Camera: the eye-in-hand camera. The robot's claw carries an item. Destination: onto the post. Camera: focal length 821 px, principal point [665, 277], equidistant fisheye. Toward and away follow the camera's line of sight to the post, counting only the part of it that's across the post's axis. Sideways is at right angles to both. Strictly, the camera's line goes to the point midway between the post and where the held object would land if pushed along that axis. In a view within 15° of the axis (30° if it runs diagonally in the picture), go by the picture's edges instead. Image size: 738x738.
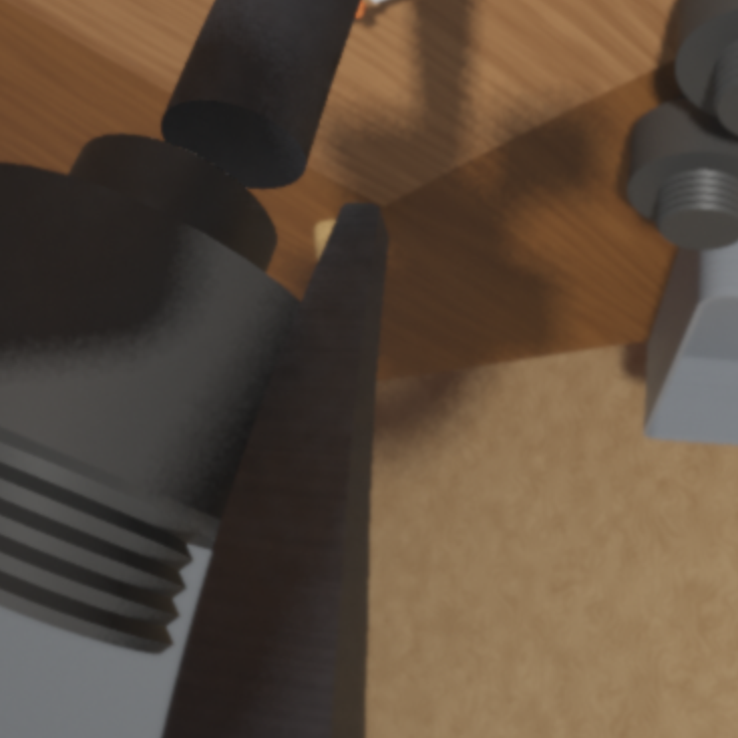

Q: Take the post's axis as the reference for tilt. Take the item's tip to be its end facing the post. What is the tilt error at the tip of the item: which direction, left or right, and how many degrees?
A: Right, 6°

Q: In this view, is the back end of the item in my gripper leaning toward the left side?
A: Yes

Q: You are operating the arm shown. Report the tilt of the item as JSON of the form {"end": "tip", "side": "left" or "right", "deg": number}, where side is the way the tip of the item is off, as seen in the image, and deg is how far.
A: {"end": "tip", "side": "right", "deg": 6}

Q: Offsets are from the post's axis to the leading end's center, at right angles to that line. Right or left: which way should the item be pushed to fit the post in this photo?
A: It should be pushed to the right.
